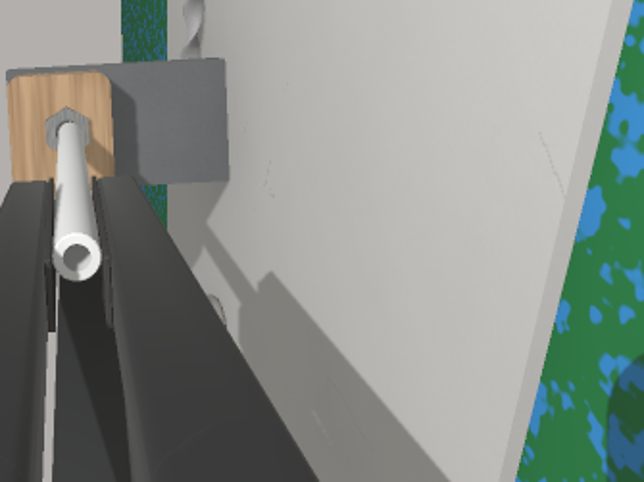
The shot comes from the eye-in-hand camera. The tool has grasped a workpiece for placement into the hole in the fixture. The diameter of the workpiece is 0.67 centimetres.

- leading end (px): (70, 133)
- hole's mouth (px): (67, 132)
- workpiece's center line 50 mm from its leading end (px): (71, 165)
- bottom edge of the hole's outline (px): (67, 144)
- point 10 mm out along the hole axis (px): (67, 136)
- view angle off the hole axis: 7.5 degrees

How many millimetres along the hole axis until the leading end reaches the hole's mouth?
Can't tell exactly from nearly end-on: roughly 0 to 20 mm. A look from the side would settle it.
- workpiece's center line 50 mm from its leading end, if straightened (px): (71, 162)
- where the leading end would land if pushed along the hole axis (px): (70, 132)

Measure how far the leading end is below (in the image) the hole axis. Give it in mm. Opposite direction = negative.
0

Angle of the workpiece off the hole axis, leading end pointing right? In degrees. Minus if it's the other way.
0.0

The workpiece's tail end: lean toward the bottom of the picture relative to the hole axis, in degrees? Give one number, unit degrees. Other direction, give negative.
0.7

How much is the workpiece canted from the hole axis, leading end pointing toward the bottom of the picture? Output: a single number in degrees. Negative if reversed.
-0.7
